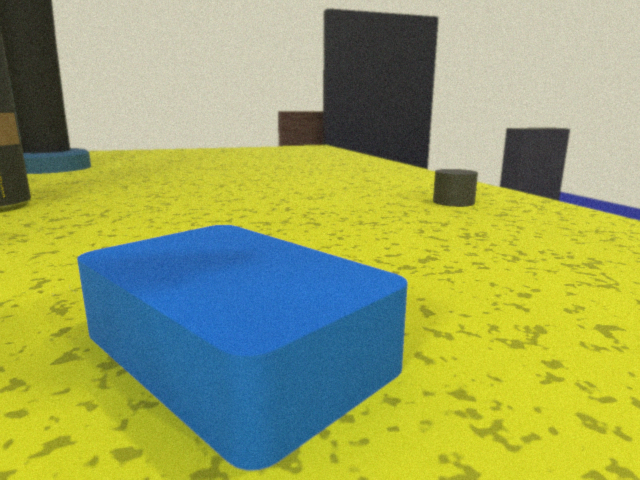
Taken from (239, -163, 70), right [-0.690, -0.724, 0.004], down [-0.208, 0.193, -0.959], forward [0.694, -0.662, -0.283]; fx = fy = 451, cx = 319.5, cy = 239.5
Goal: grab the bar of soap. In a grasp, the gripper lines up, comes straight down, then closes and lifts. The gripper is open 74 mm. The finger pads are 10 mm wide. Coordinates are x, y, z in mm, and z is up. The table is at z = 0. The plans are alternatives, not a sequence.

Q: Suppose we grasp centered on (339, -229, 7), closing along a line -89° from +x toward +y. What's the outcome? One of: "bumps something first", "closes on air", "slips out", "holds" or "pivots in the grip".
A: holds

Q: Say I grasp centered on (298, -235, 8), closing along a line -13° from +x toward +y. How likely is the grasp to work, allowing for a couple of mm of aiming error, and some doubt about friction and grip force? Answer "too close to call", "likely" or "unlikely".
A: unlikely

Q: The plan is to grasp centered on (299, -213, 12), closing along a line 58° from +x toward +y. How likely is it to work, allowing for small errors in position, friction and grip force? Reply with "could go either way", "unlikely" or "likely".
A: unlikely

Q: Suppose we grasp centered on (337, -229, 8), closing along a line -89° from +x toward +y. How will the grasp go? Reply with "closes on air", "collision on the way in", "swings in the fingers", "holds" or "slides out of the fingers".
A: holds
